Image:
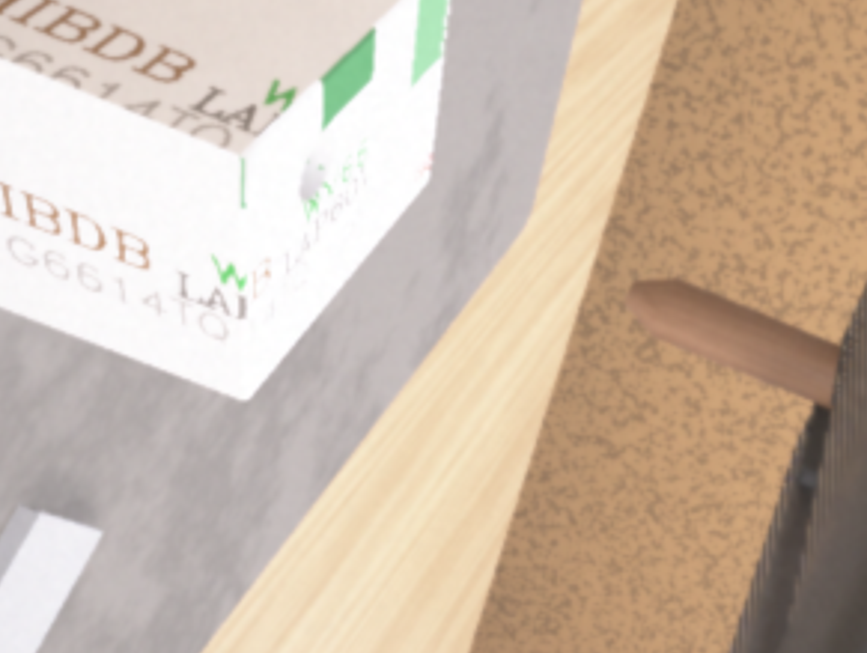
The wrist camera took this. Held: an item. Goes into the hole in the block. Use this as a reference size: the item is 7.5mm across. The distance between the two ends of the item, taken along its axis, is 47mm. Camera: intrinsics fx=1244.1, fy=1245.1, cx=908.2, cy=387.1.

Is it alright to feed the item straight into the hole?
Yes. It's lined up and straight, so slide it straight in.
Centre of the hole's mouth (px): (321, 166)
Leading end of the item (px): (629, 292)
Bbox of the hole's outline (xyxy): [300, 129, 341, 202]
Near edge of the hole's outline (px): (307, 160)
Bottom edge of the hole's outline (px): (306, 202)
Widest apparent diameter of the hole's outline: 78 px
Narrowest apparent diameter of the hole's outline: 29 px
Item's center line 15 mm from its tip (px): (748, 341)
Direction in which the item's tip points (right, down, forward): [-0.92, -0.38, -0.13]
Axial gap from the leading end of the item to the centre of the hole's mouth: 36.8 mm
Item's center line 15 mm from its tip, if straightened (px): (748, 341)
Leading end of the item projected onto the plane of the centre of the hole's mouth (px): (321, 165)
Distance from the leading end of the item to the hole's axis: 0.2 mm
